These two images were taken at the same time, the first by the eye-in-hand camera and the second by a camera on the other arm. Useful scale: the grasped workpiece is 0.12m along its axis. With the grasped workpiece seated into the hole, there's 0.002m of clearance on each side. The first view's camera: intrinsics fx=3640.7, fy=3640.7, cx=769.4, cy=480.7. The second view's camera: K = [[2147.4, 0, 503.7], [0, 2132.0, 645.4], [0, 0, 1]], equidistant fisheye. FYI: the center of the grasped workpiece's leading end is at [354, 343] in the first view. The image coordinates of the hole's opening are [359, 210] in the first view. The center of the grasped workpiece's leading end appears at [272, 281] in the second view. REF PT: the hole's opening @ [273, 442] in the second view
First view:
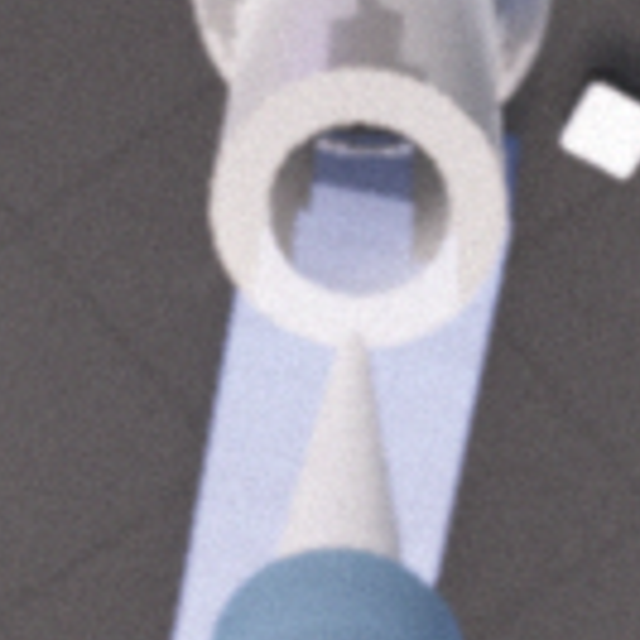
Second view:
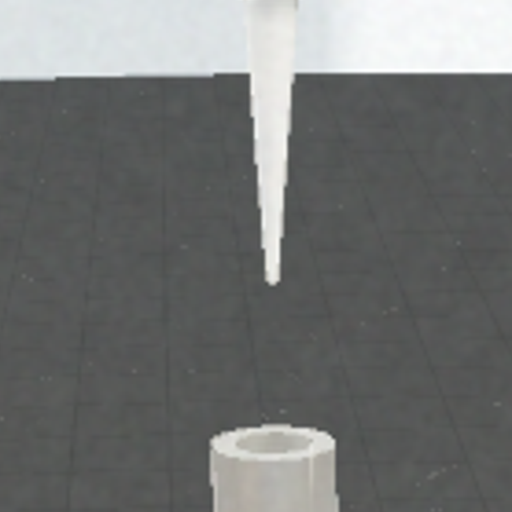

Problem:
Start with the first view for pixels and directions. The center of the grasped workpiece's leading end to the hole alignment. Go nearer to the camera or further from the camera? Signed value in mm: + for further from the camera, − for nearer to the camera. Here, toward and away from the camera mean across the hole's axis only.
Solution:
-0.1
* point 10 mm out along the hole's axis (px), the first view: [356, 259]
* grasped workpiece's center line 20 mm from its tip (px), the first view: [346, 471]
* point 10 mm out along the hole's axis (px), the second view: [272, 379]
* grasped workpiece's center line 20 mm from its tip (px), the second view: [271, 149]
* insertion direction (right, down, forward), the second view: [-0.02, 0.93, 0.36]
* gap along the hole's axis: 25.0 mm
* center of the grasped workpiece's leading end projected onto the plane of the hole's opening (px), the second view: [274, 442]
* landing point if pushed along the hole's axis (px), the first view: [361, 211]
